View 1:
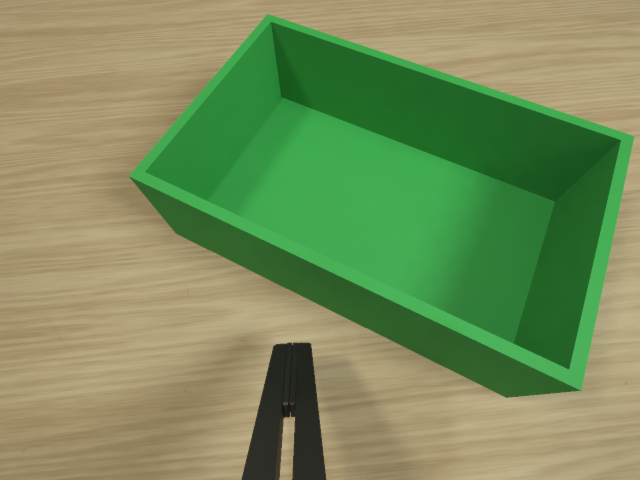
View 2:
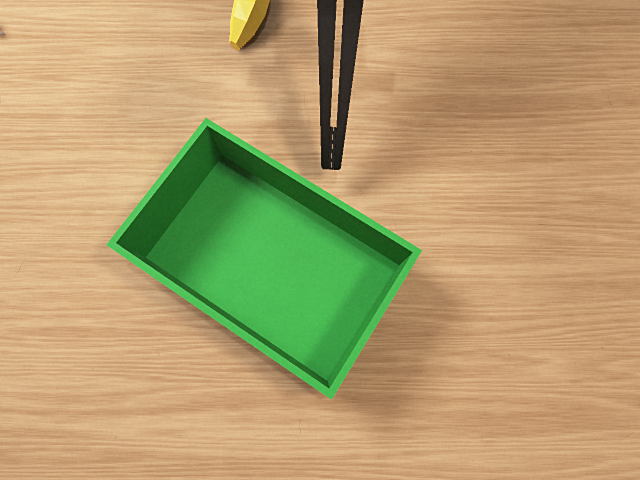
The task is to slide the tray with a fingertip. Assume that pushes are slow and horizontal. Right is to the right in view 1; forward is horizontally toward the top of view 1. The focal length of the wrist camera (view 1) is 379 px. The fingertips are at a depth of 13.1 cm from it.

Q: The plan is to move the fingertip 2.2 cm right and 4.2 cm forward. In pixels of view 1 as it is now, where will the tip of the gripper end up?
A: (352, 237)

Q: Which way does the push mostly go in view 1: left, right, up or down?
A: up

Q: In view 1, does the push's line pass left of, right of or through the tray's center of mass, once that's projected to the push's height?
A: Through it

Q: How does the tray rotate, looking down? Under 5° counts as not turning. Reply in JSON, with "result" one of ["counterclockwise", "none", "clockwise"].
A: {"result": "none"}

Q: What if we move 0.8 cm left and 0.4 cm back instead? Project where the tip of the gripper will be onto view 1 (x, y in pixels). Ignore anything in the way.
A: (269, 359)

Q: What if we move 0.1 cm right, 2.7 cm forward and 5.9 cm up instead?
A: (281, 189)

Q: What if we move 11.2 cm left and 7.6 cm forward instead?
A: (40, 169)
